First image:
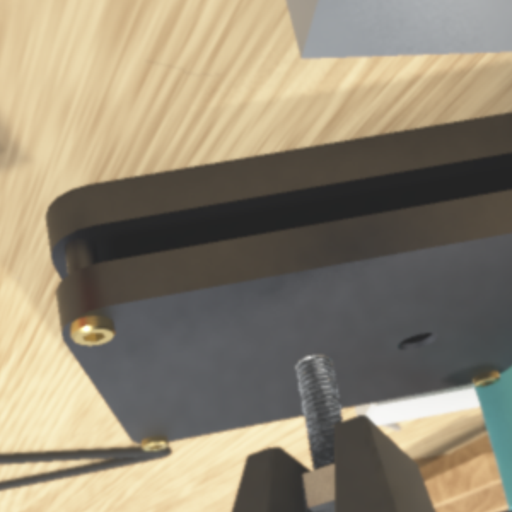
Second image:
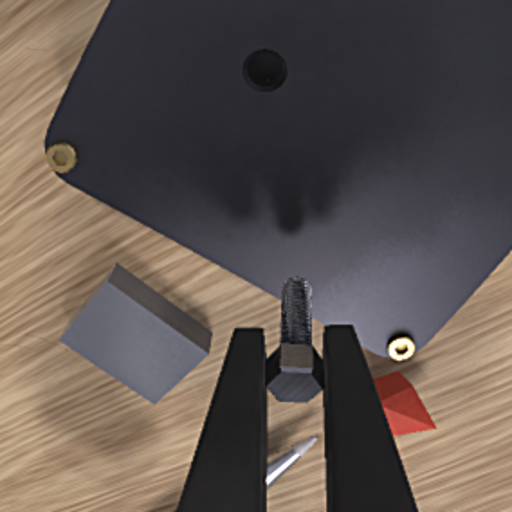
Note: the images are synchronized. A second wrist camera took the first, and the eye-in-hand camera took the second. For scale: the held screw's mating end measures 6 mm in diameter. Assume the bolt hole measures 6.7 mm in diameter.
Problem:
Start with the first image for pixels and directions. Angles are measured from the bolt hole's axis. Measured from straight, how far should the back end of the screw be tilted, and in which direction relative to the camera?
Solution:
11°, away from the camera

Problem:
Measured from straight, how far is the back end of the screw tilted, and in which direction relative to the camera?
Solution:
11°, toward the camera

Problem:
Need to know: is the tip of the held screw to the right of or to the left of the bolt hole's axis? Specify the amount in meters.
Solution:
Left, 0.0188 m

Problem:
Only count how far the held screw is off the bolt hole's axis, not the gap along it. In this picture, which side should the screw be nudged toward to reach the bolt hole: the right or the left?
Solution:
It should be nudged toward the right.

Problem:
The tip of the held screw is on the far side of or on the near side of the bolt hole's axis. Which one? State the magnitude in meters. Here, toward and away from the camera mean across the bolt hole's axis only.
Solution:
Near side, 0.0368 m

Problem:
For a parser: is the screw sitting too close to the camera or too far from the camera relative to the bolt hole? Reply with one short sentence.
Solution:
It is too close to the camera.

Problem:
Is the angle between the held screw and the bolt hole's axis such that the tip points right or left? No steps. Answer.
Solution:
Right
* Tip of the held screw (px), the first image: (313, 363)
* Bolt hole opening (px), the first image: (417, 341)
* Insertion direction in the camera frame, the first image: [-0.20, -0.95, 0.26]
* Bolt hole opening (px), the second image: (264, 70)
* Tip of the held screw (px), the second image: (297, 287)
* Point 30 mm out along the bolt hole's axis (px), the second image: (260, 105)
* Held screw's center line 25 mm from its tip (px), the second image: (294, 385)
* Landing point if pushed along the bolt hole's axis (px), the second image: (295, 261)
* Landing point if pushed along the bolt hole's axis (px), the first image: (299, 300)

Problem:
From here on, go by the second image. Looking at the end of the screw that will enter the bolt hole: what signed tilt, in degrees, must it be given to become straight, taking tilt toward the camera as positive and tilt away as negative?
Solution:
-11°

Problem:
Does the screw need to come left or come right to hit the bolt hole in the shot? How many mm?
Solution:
Left, 5.5 mm
